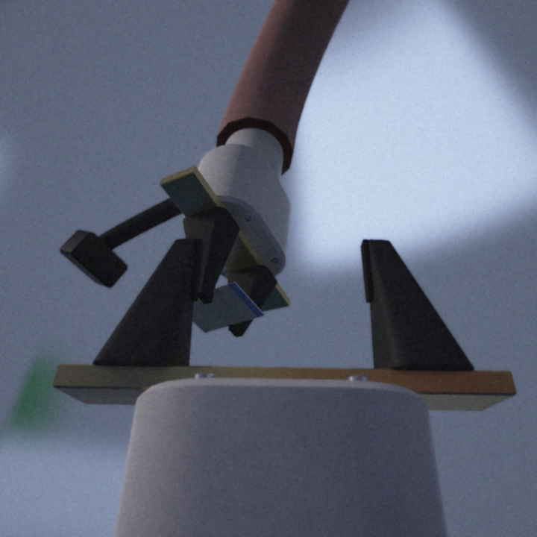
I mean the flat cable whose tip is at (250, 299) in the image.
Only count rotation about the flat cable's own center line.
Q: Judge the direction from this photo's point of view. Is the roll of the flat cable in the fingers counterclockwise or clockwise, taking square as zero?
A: clockwise
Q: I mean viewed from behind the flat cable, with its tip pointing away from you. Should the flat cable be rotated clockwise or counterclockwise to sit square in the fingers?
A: clockwise
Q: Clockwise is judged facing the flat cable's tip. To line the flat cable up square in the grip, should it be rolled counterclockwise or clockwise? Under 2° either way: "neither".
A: counterclockwise
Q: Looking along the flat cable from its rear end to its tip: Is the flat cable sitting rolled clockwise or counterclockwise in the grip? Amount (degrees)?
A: counterclockwise, 7°
